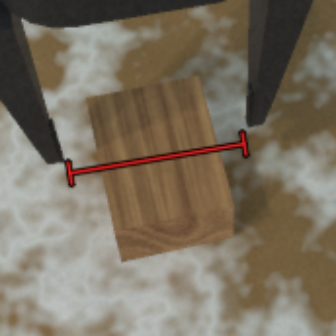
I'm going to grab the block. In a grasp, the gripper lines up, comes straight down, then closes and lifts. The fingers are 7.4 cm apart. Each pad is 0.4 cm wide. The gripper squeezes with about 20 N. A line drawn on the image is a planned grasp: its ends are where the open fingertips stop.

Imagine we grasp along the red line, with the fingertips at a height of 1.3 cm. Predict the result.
It's held firmly, and lifts cleanly.
